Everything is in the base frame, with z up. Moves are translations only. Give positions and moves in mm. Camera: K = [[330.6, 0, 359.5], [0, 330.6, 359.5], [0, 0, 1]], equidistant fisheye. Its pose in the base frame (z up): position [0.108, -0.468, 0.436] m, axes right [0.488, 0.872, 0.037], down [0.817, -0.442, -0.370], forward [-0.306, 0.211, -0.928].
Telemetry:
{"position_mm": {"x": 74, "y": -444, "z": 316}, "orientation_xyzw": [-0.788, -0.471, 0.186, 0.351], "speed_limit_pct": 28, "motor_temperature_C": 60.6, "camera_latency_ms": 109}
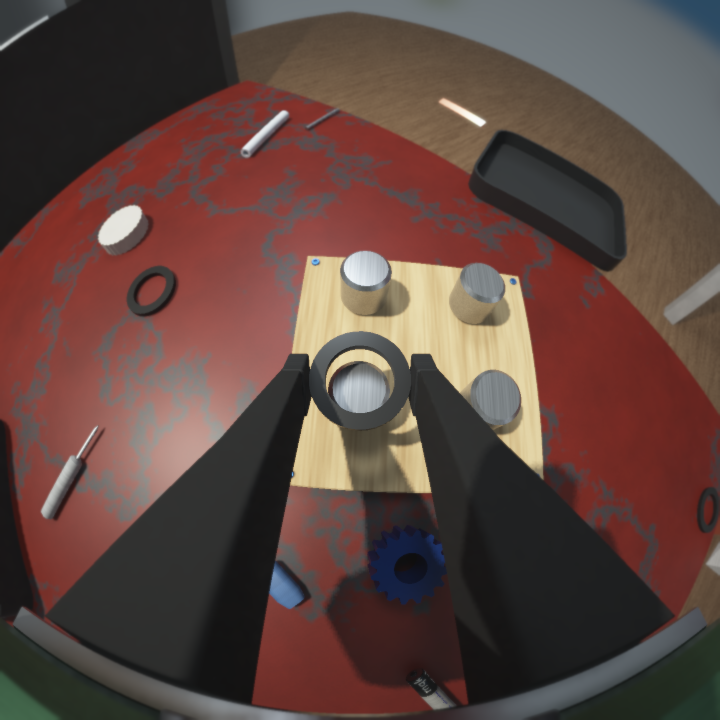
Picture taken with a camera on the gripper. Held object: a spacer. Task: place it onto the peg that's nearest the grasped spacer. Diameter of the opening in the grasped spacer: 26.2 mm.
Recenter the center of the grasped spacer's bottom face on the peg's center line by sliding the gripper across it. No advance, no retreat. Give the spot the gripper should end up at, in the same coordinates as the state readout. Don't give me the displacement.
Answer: {"x": 74, "y": -444, "z": 316}
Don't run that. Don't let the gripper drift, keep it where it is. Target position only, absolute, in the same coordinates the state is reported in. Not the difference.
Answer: {"x": 74, "y": -444, "z": 316}
